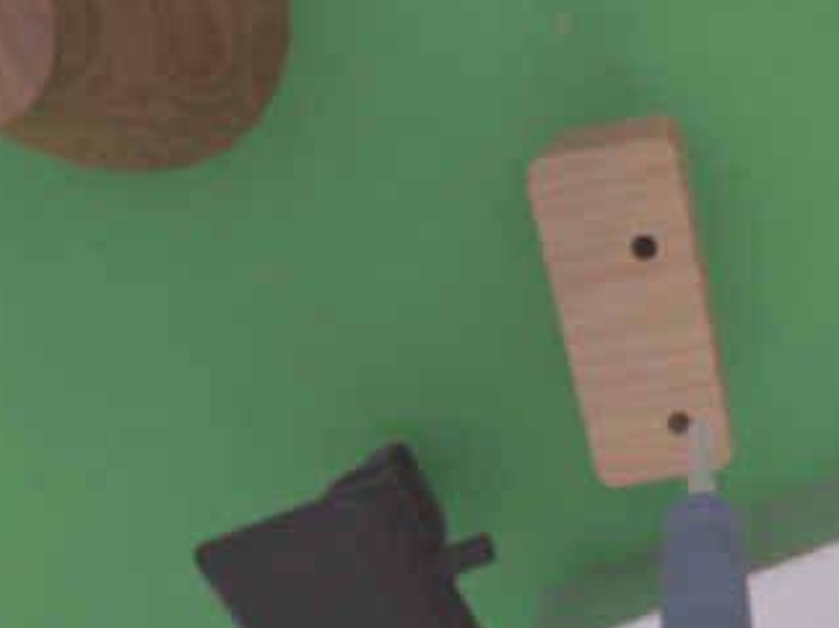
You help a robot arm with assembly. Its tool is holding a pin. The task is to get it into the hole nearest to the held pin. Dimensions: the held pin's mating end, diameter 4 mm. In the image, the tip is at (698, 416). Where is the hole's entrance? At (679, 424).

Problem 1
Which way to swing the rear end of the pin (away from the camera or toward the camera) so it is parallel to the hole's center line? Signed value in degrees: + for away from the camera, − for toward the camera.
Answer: -1
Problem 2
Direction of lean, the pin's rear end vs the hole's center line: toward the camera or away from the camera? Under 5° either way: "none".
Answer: none
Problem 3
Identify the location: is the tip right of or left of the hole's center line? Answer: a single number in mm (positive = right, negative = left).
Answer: +3
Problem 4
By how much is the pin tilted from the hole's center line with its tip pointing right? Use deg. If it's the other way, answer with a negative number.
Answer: -1
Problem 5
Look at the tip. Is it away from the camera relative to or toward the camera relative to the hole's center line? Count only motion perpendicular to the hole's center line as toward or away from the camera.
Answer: toward
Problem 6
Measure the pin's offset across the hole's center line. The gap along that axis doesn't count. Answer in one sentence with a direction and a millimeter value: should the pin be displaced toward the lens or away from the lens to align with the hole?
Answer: It should be displaced 2 mm away from the lens.
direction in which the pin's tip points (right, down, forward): [-0.01, -0.39, 0.92]
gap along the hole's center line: 2 mm
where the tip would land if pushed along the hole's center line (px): (698, 412)
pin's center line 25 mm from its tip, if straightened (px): (697, 478)
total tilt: 1°
